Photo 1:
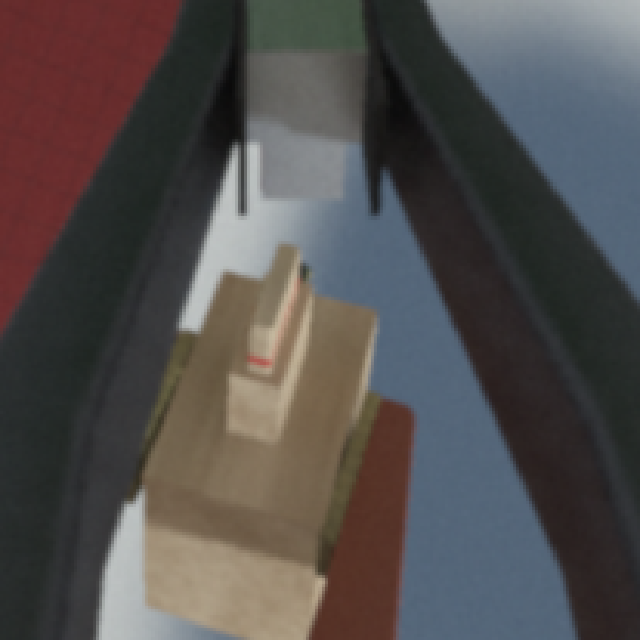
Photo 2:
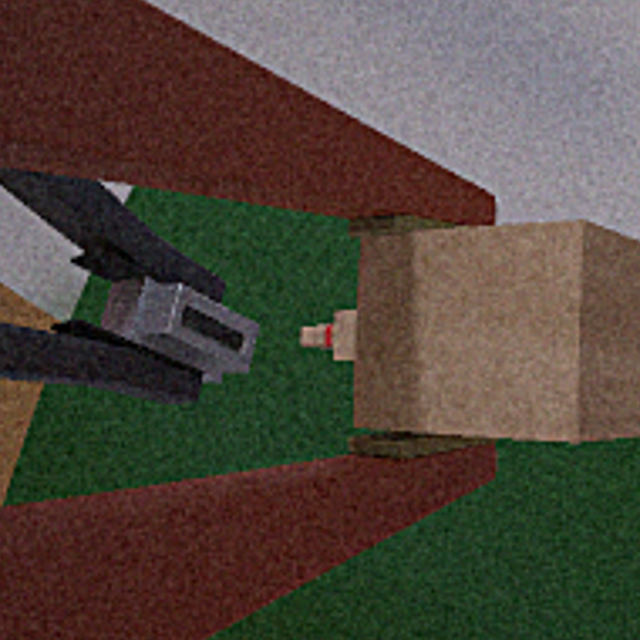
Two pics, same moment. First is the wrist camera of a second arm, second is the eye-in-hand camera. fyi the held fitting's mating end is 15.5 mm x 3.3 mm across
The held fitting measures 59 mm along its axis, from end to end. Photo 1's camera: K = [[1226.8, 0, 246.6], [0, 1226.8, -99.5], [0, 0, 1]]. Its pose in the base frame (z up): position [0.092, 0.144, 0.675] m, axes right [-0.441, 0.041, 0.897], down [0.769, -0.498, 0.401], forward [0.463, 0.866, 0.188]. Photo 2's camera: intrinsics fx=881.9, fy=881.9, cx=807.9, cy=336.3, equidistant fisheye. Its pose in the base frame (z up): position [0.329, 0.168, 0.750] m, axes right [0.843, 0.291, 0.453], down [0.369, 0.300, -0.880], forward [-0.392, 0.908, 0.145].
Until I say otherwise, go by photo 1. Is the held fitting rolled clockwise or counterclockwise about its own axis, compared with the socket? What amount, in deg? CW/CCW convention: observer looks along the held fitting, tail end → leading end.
16.5° counterclockwise
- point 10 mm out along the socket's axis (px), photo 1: [296, 191]
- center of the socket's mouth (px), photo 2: [216, 328]
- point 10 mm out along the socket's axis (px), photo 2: [248, 326]
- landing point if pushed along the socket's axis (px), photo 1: [279, 121]
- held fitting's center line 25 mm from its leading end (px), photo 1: [267, 393]

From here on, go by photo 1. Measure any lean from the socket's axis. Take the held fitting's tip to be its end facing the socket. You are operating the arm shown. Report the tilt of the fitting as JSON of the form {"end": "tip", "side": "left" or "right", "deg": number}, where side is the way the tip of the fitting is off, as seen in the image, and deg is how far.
{"end": "tip", "side": "right", "deg": 2.2}

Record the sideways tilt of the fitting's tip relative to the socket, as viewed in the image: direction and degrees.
Right, 2.2°
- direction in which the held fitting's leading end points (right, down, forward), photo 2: [-0.97, 0.00, 0.24]
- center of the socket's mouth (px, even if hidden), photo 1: [298, 134]
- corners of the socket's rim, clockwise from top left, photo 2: [188, 303], [247, 334], [242, 352], [183, 323]
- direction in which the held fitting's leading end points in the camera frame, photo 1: [0.04, -0.83, -0.55]

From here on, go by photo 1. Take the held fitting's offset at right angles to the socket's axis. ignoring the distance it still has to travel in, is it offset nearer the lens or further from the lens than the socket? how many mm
further from the lens, 2.2 mm
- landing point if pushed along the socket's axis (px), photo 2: [221, 344]

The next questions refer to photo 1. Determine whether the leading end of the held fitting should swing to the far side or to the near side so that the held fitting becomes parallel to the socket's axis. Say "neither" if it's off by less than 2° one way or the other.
neither

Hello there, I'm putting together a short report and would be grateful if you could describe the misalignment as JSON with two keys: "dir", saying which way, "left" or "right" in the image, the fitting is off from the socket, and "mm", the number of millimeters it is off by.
{"dir": "left", "mm": 2.4}
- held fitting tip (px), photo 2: [332, 338]

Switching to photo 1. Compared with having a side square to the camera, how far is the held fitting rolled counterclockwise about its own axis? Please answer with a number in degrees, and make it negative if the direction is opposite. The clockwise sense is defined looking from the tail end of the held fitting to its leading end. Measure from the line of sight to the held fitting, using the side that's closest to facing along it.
+11.8
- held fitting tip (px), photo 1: [276, 284]

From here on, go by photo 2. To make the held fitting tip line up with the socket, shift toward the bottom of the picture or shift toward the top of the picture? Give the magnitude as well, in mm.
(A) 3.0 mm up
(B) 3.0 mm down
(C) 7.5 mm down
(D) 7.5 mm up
A

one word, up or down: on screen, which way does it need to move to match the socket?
up
